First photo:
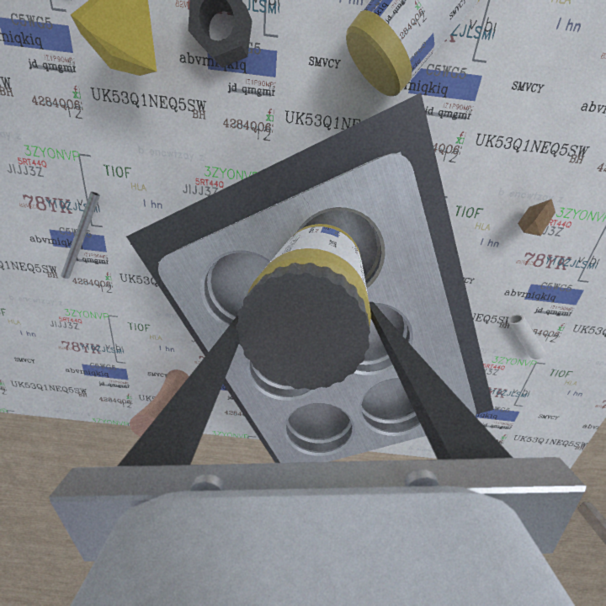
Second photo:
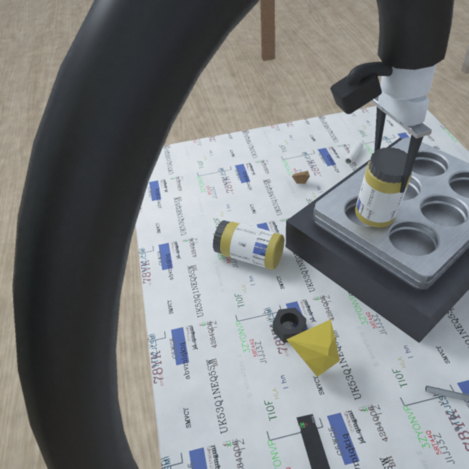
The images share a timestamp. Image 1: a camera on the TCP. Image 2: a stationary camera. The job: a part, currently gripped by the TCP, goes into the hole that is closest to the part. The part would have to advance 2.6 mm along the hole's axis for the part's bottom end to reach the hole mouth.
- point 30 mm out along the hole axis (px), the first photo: (341, 269)
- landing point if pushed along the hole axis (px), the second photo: (374, 214)
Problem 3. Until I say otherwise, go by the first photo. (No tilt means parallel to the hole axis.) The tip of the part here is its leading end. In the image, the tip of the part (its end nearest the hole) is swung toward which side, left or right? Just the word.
right
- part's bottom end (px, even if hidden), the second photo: (374, 213)
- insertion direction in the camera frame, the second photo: [0.07, 0.69, 0.72]
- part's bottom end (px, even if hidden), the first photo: (320, 263)
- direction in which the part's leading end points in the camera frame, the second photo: [0.02, 0.63, 0.78]
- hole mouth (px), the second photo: (367, 210)
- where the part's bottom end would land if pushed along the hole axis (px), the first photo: (320, 262)
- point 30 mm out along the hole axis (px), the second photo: (370, 193)
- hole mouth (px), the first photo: (337, 256)
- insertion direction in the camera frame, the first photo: [0.03, -0.39, 0.92]
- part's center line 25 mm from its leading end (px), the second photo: (379, 200)
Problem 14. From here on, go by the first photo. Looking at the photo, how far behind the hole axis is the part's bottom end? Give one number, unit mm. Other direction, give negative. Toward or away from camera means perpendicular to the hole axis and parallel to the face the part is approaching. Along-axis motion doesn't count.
2
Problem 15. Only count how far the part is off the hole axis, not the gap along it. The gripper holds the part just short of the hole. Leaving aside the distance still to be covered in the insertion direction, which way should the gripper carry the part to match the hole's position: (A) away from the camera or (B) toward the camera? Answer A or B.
B
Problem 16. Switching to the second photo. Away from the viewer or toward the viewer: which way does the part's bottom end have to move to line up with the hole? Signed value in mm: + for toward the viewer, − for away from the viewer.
-6
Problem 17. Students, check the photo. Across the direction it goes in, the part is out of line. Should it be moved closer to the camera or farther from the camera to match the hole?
Farther
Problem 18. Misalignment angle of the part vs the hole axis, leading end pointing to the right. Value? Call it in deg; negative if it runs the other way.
-4
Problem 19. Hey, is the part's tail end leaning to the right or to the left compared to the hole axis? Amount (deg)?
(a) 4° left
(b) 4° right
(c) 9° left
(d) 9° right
b
